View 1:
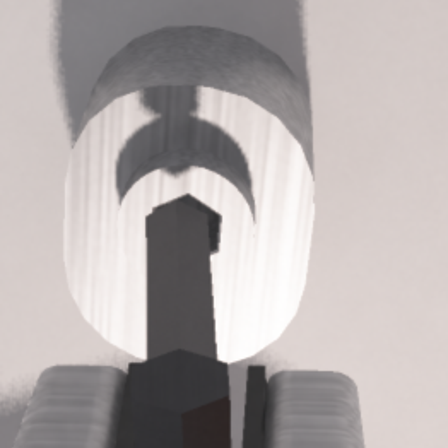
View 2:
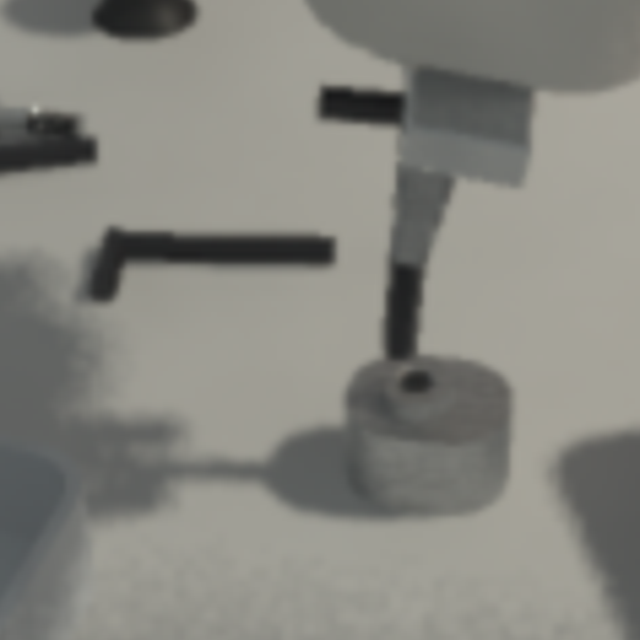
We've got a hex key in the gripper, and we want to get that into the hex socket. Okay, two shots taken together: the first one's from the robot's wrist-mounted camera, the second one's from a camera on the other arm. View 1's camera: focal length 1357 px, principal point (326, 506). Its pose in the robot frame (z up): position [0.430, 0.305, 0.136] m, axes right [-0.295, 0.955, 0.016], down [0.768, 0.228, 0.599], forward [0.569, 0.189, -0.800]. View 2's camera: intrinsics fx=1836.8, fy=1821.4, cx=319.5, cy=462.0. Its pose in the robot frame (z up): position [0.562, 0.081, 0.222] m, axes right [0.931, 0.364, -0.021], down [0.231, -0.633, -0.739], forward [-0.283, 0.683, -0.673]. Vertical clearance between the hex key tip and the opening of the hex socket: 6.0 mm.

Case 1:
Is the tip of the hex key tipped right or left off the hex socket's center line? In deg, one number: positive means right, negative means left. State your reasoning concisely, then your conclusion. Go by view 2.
Tip at (398, 353)
10 mm back along its center line: (403, 303)
If it were straight, that would be at (399, 306)
The difference has a component of 4.2 px right
At about 6.05 px/mm, that's 4.2 / 6.05 = 0.7 mm
Its back end leans asin(0.7 / 10) = 4° that way, so its tip points left
Final answer: -4
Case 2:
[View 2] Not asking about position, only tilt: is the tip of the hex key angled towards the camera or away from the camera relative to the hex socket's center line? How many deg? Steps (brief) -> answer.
If it were straight, the hex key would be seen about 51° from end-on
It's seen about 56° from end-on
Its back end leans 56 - 51 = 5° away from the camera, so its tip points towards the camera
Final answer: towards, 5°
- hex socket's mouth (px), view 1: (186, 230)
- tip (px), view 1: (177, 228)
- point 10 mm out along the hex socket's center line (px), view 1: (178, 280)
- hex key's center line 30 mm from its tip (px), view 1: (185, 439)
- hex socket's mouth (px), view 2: (415, 380)
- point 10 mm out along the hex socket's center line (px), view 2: (416, 334)
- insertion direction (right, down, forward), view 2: [0.02, 0.74, 0.67]
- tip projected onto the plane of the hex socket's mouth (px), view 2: (398, 380)
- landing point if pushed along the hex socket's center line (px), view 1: (182, 200)
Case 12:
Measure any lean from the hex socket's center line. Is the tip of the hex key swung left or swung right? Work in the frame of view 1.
It's swung left.
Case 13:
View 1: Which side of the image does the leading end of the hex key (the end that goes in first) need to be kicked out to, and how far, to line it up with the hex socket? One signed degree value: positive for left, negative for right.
-6°
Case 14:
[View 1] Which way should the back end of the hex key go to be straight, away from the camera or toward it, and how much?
Toward the camera, 3 degrees.
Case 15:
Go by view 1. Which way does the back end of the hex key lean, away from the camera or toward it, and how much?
Away from the camera, 3 degrees.
